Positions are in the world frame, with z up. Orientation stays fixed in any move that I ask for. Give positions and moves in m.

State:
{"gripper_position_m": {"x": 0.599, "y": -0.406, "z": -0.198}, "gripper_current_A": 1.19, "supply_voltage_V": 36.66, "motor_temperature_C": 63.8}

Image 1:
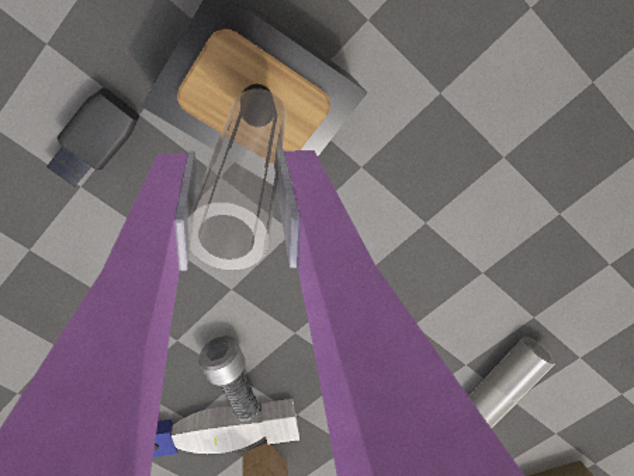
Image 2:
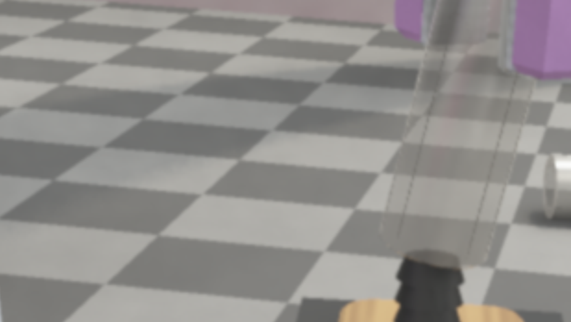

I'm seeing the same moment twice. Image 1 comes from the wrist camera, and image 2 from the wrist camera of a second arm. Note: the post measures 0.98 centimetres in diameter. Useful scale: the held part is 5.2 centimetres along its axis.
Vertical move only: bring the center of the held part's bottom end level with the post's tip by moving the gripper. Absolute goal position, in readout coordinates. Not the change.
{"x": 0.599, "y": -0.406, "z": -0.200}

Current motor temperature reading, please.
63.8 C
